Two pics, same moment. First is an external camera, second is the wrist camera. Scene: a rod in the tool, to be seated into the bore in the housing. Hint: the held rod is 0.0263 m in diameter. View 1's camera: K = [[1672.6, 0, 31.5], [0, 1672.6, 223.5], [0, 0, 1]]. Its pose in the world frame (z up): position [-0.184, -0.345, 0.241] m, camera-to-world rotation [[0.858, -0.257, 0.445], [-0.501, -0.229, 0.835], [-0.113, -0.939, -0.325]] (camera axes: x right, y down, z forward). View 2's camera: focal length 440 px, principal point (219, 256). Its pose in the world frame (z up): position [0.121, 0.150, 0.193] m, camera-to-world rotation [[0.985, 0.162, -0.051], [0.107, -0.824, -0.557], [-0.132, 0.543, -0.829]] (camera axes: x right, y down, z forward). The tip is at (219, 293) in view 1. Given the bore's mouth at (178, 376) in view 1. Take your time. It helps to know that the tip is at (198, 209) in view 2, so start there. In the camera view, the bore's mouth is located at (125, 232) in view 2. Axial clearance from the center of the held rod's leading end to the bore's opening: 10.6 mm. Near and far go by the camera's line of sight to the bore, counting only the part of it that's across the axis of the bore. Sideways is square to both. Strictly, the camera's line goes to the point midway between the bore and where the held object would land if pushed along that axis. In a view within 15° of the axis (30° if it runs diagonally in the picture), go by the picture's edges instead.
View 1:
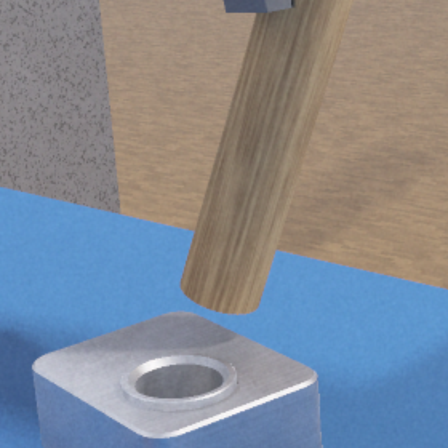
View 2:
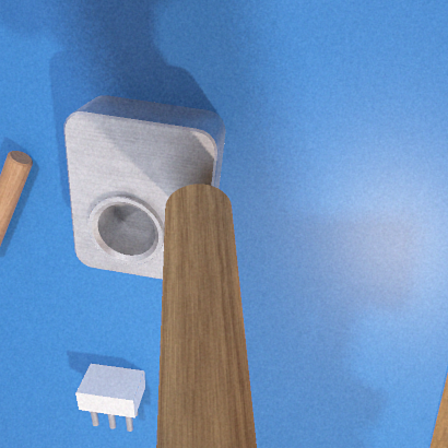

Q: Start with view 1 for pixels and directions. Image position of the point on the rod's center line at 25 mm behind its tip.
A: (239, 224)
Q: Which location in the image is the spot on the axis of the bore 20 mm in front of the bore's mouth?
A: (172, 315)
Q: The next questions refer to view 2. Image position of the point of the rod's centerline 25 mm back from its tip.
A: (200, 257)
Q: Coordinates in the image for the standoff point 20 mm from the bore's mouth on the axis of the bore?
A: (110, 257)
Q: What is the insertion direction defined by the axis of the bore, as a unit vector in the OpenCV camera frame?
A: [0.13, -0.54, 0.83]
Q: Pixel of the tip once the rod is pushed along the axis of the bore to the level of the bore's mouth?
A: (202, 198)
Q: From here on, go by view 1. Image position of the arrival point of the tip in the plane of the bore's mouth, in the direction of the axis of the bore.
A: (222, 323)
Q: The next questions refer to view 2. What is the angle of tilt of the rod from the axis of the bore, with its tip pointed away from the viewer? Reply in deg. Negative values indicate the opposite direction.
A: -10.2
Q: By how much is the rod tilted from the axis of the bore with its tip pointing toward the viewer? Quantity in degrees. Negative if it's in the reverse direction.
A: 10.2
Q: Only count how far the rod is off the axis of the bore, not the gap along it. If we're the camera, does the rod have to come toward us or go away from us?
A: away from us
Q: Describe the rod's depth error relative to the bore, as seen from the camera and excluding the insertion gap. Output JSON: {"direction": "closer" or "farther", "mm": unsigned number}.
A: {"direction": "closer", "mm": 34}
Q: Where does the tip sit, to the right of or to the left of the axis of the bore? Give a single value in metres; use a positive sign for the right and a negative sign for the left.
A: 0.023
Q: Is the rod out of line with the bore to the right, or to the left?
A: right
